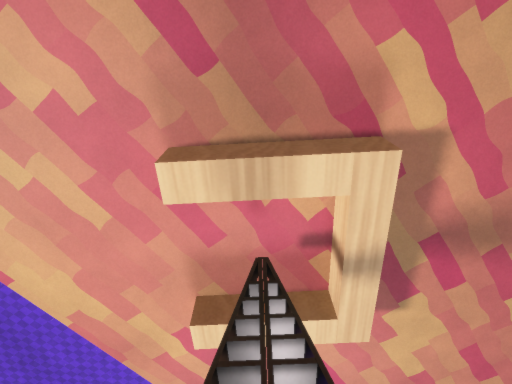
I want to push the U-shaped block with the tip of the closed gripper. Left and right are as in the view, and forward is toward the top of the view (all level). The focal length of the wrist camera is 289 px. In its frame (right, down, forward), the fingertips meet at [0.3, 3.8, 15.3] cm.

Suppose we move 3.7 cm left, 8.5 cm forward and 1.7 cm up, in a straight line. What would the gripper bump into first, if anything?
Nothing
